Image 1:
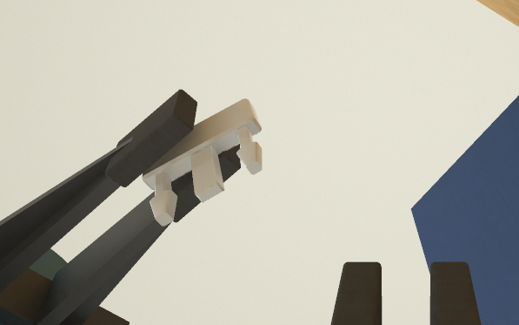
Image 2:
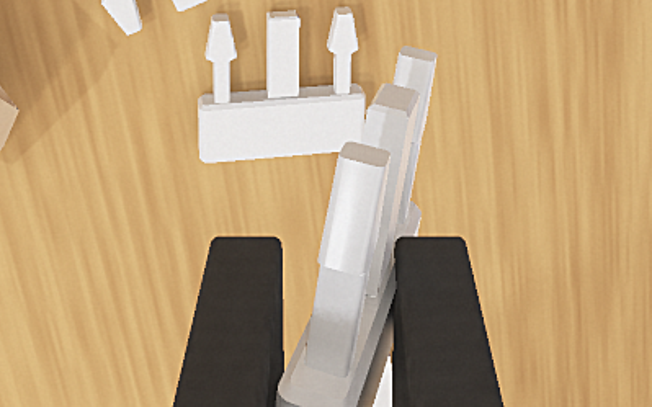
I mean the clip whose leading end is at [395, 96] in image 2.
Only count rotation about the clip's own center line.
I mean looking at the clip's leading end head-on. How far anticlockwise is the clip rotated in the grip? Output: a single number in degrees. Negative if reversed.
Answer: -14.3

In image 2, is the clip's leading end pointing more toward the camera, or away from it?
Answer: toward

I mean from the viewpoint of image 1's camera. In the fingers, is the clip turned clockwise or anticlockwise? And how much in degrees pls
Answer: clockwise, 14.3 degrees

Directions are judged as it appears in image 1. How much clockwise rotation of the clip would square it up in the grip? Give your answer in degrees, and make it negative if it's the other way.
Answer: -14.3
